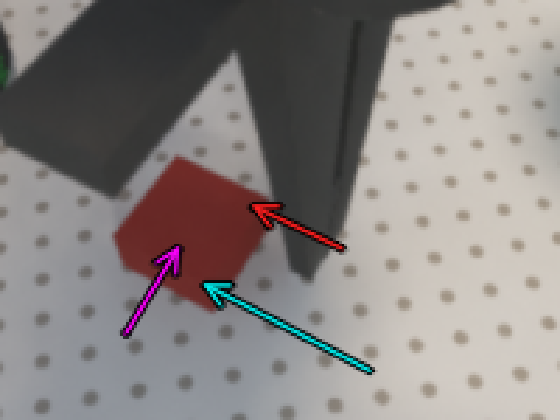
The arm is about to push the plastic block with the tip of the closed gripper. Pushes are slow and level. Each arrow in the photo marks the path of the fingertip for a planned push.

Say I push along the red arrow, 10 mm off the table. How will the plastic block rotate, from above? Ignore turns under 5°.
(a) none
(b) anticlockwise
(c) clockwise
b
